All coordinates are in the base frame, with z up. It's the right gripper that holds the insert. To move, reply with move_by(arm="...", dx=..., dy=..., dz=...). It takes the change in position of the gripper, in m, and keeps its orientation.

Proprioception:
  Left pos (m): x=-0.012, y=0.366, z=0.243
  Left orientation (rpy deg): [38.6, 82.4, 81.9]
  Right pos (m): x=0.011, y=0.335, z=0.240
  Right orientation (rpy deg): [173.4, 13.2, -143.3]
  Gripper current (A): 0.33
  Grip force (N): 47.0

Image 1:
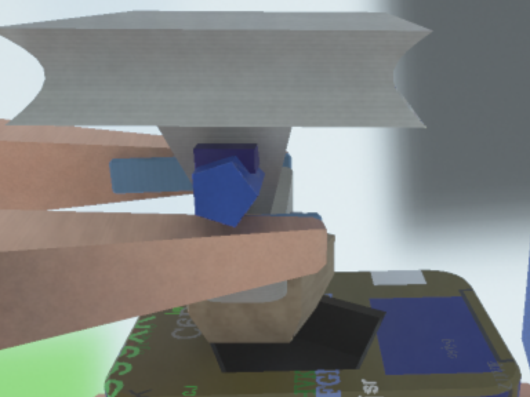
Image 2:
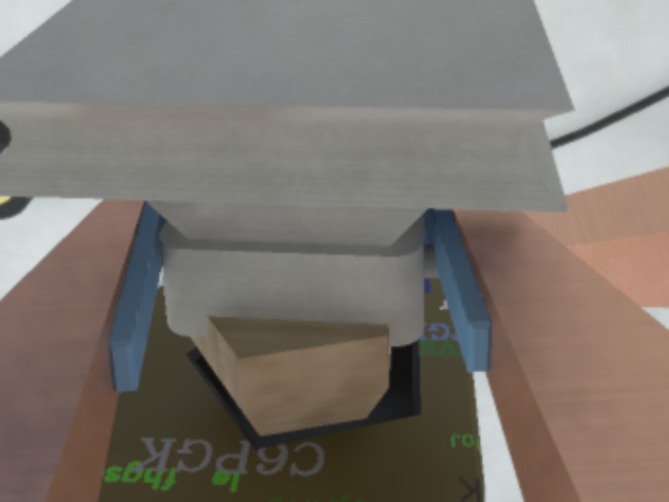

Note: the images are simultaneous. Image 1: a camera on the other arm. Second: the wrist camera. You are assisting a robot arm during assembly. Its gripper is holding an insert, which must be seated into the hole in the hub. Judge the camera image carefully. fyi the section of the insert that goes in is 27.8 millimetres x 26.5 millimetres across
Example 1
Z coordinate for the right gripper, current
0.240 m
